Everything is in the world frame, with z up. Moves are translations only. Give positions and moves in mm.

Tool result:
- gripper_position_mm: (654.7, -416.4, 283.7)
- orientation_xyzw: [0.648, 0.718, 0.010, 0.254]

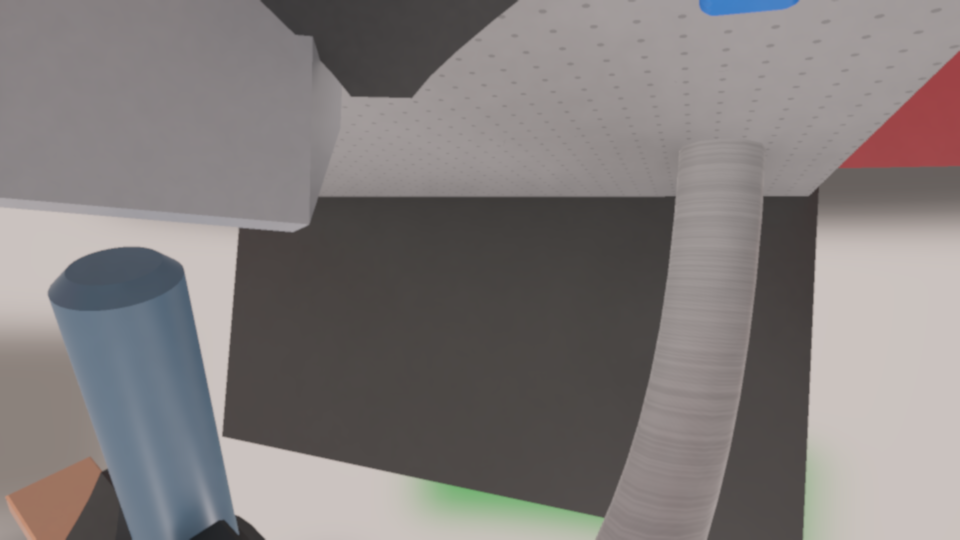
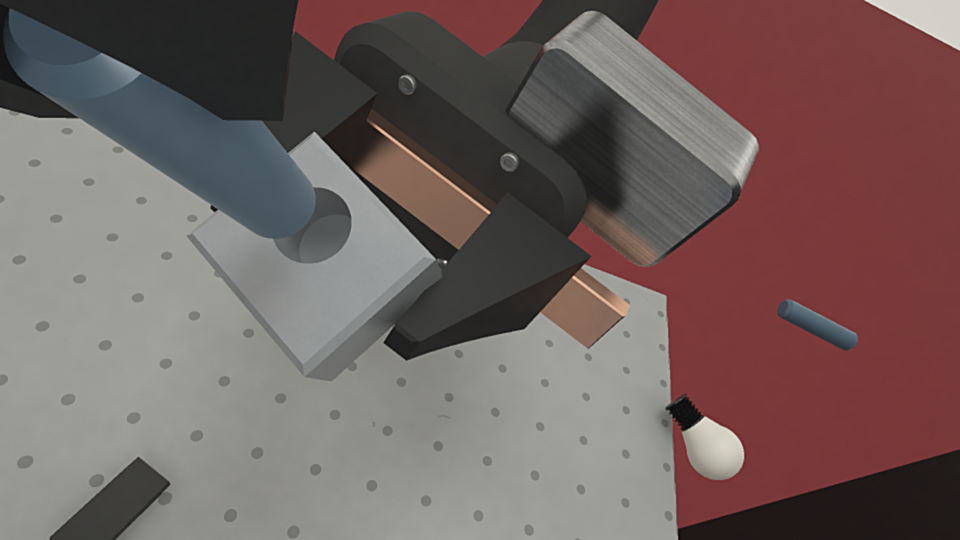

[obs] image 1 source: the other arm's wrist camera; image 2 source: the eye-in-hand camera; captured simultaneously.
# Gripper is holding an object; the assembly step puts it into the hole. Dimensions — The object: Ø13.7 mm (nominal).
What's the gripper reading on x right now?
654.7 mm
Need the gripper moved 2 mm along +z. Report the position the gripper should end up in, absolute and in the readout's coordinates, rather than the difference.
(654.7, -416.4, 285.7)
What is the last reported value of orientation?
[0.648, 0.718, 0.010, 0.254]
